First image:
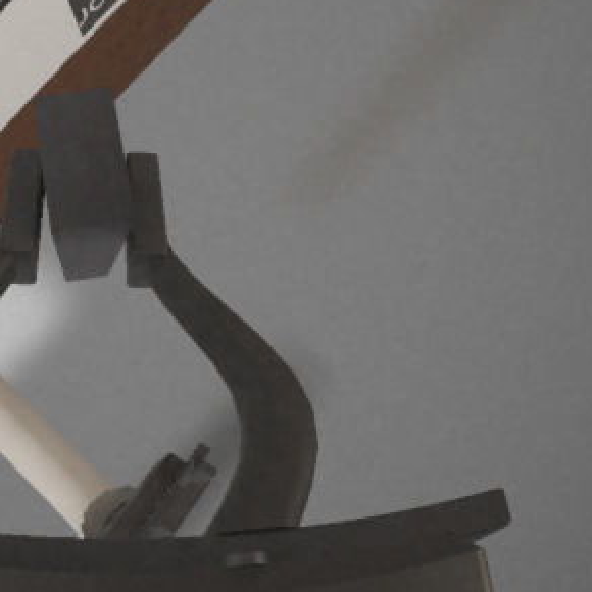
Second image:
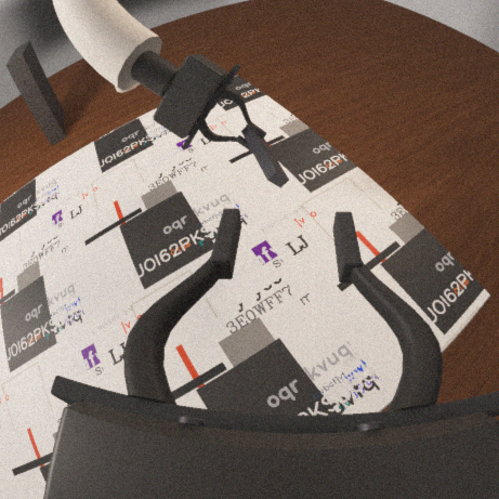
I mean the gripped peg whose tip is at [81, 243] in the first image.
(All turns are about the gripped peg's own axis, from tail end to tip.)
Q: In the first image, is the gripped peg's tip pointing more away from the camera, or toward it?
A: Away

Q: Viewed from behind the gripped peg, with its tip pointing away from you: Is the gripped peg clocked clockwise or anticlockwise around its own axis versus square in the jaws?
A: Anticlockwise

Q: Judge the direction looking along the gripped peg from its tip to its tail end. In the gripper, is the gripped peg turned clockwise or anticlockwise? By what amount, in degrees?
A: 10° clockwise

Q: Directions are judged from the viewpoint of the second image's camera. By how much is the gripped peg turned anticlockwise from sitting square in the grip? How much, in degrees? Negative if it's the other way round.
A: -10

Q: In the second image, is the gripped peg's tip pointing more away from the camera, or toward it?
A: Toward

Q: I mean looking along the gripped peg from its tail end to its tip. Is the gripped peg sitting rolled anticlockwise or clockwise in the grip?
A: Anticlockwise
